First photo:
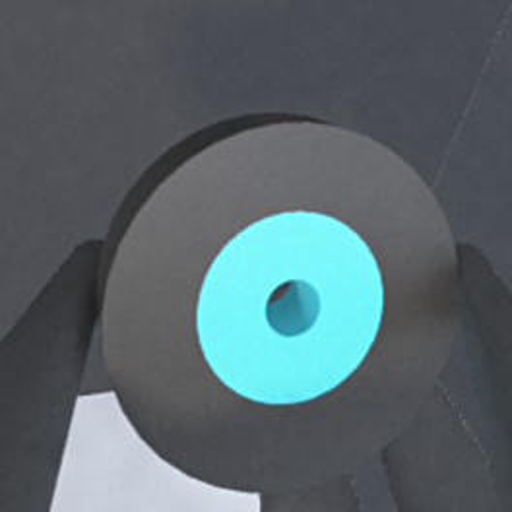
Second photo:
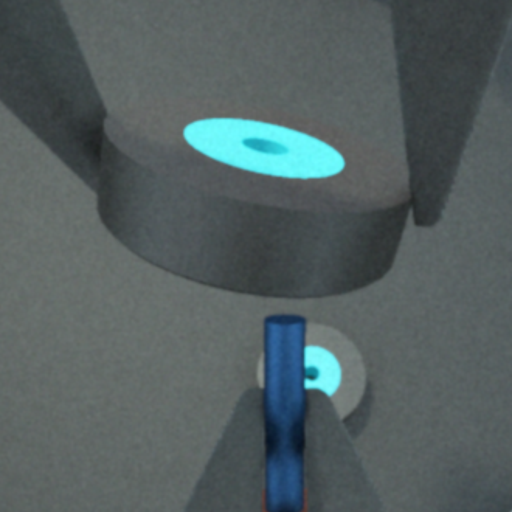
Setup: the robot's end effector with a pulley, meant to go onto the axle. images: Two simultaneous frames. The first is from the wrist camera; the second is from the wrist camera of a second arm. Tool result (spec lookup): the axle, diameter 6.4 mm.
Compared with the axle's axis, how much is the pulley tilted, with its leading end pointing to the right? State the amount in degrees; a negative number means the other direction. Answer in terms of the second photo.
-11
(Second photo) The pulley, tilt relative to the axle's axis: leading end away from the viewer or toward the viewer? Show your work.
If it were straight, the pulley would be seen about 83° from end-on
It's seen about 66° from end-on
Its back end leans 83 - 66 = 17° toward the viewer, so its leading end points away from the viewer
=> Away
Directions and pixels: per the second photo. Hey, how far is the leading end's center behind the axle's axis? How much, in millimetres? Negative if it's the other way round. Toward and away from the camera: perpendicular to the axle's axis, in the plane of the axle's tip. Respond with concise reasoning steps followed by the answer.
Leading end at [250, 222], axle at [285, 319]
Gap along the axis ≈ 14.6 mm
Pushed straight on, it lands at [250, 318]
Its miss has a component of 1.0 px away from the viewer
Scale that way ≈ 1.72 px/mm
Offset = 1.0 / 1.72 = 0.6 mm
=> 0.6
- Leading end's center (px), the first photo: [266, 277]
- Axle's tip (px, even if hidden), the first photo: [302, 260]
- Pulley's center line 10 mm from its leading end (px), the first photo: [288, 302]
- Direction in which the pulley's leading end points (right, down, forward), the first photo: [-0.31, -0.03, 0.95]
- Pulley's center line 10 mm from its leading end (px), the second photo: [262, 159]
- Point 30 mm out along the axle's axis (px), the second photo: [285, 116]
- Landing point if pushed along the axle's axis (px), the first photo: [268, 269]
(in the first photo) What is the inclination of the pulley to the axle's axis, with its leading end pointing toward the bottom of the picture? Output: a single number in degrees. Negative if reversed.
-12
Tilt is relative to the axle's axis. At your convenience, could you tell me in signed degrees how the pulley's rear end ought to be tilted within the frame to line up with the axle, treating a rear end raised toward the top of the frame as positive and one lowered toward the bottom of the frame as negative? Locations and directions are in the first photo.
+12°
